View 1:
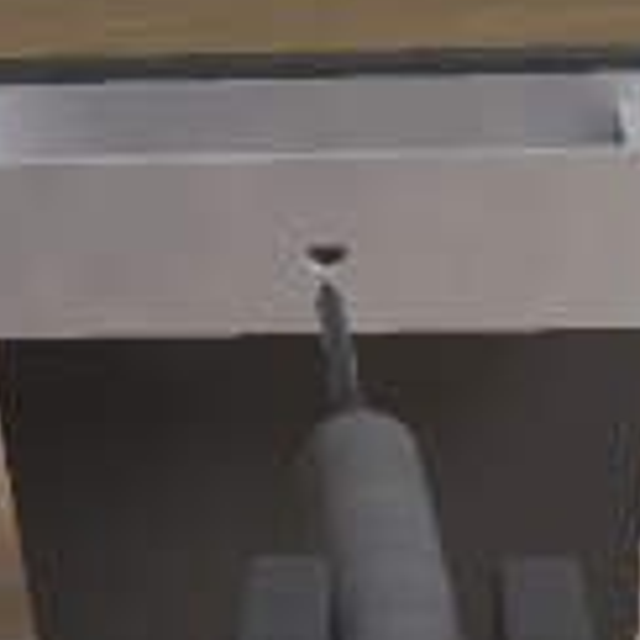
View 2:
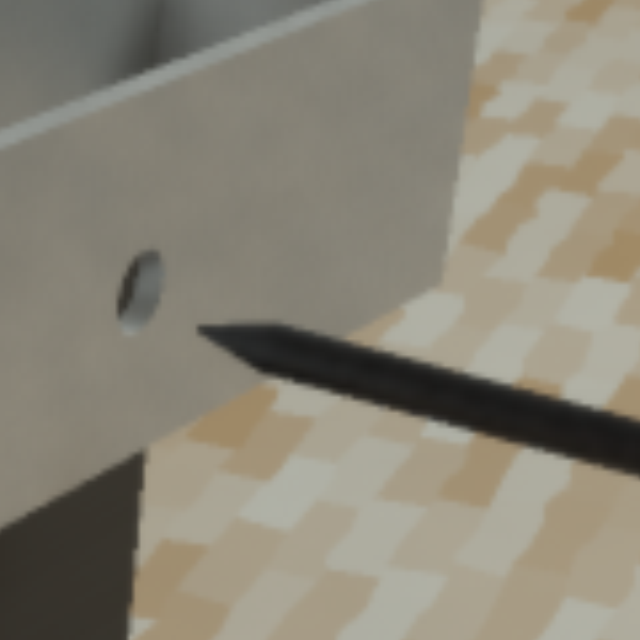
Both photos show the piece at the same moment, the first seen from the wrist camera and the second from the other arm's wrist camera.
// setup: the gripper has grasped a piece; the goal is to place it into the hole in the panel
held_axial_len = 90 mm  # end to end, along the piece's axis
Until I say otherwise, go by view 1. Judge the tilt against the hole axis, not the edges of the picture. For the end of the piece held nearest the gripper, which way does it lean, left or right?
right

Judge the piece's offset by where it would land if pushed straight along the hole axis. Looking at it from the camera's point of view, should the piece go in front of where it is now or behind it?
front

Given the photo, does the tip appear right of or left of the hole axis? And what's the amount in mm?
0 mm

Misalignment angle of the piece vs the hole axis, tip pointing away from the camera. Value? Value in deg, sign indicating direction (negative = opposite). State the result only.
-1

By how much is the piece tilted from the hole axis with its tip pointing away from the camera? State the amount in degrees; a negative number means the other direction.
-1
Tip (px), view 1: [325, 281]
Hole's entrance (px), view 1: [325, 254]
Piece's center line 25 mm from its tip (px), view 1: [348, 404]
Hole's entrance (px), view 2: [141, 291]
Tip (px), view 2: [198, 328]
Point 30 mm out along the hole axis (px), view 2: [593, 422]
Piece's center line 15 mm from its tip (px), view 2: [432, 392]
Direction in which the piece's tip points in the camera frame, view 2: [-0.87, -0.32, 0.37]
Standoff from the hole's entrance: 4 mm
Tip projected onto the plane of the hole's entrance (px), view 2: [139, 311]
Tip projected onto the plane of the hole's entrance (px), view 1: [327, 264]
